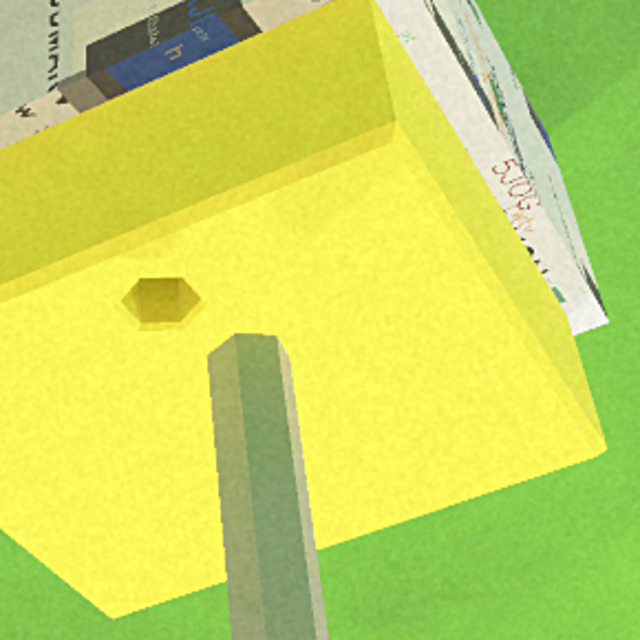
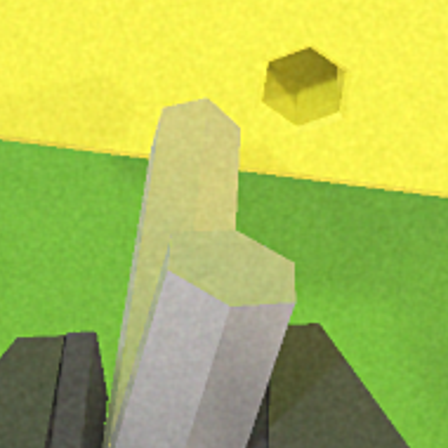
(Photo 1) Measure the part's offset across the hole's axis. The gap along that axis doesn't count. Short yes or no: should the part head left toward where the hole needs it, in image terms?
Yes

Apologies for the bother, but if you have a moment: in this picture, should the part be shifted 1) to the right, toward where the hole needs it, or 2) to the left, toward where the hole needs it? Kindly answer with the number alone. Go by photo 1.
2

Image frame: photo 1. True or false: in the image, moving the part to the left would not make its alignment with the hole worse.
True

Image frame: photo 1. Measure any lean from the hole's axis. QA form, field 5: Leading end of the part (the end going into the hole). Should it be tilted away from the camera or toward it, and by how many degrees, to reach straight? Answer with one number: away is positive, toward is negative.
1.9°

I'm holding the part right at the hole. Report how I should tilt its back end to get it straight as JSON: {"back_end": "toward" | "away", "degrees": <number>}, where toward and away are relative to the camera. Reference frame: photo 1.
{"back_end": "toward", "degrees": 1.9}

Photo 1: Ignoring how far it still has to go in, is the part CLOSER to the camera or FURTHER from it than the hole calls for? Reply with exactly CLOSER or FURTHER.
CLOSER

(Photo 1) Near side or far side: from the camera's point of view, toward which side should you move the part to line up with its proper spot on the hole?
Far side

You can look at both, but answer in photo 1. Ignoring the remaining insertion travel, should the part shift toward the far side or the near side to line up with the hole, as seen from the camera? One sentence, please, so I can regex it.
It should shift toward the far side.

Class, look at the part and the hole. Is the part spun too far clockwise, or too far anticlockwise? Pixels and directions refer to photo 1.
clockwise

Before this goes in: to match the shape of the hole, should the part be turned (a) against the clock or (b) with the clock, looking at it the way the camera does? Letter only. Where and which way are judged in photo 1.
a

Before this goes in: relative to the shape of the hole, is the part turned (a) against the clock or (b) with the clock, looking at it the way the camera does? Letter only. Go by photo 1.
b
